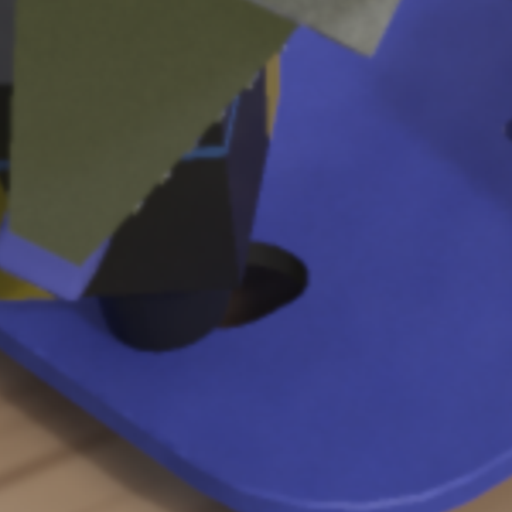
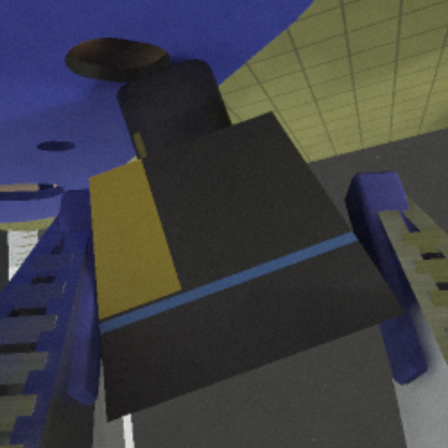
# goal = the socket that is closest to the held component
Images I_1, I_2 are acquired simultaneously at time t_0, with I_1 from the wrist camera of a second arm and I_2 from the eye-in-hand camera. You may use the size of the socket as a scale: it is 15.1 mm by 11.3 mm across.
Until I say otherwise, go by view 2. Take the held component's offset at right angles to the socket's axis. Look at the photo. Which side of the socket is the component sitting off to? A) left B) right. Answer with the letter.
B
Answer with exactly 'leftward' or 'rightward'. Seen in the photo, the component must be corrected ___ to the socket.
leftward
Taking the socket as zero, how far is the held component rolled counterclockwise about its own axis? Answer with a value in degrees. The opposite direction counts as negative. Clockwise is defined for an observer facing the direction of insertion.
38
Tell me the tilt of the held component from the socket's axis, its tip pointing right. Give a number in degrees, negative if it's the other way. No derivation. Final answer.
-11
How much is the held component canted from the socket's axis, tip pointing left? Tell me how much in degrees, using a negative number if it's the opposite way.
11
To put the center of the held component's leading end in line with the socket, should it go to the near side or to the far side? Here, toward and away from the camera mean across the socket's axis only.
near side
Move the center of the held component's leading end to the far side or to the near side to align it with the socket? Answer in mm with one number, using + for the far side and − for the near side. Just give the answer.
-3.3
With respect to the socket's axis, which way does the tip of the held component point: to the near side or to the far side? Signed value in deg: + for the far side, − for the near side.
-10
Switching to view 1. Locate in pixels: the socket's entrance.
(230, 283)
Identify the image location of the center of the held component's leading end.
(172, 294)
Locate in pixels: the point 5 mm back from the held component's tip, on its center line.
(159, 252)
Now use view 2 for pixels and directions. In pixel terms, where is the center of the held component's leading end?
(162, 79)
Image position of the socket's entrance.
(119, 62)
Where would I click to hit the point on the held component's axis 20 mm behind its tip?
(208, 206)
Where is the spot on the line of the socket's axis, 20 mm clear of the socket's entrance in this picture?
(135, 198)
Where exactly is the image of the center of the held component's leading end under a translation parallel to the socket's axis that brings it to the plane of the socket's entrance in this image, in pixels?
(161, 69)
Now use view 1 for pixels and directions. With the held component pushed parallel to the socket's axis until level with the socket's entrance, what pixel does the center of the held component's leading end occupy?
(171, 311)
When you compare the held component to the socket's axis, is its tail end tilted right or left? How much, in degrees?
13° left
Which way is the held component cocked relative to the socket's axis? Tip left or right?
right
